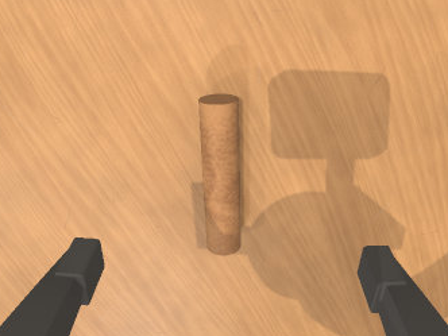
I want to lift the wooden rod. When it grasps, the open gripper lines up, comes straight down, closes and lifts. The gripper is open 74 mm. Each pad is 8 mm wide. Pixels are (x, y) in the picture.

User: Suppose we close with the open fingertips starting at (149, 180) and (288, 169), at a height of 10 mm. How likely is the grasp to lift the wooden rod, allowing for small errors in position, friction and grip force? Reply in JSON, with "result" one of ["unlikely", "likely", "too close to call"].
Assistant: {"result": "likely"}
